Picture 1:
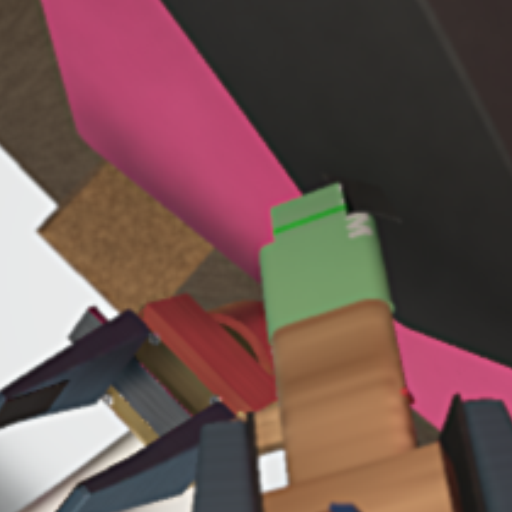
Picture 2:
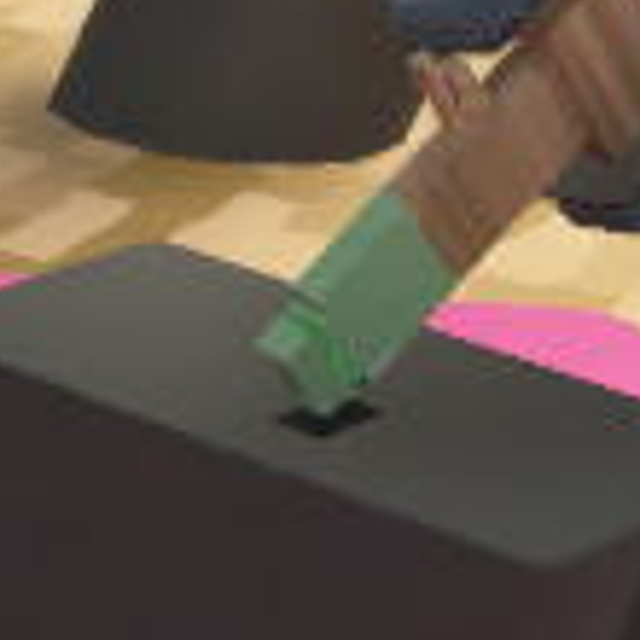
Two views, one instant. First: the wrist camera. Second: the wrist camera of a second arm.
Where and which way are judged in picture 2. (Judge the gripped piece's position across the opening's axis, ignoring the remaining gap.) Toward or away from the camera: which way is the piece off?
Toward the camera
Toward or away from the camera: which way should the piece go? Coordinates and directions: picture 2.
Away from the camera
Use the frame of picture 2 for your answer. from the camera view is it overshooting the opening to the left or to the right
to the left
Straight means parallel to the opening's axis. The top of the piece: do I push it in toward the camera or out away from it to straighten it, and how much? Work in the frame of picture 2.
In toward the camera, 36 degrees
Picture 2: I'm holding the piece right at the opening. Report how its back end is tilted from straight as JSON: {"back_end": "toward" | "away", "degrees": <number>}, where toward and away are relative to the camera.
{"back_end": "away", "degrees": 36}
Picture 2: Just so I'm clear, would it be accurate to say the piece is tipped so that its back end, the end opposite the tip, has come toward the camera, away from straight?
No
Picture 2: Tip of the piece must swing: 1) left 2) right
2
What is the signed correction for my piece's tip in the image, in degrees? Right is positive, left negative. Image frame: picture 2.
33°
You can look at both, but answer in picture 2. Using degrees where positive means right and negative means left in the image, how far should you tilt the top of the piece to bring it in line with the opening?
-33°
